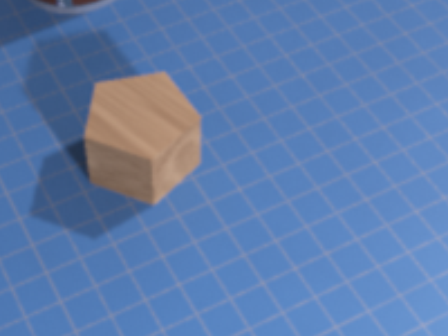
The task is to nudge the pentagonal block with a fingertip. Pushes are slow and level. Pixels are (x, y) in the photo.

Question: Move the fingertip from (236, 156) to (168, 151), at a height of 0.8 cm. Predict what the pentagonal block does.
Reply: It slides along with almost no turn.
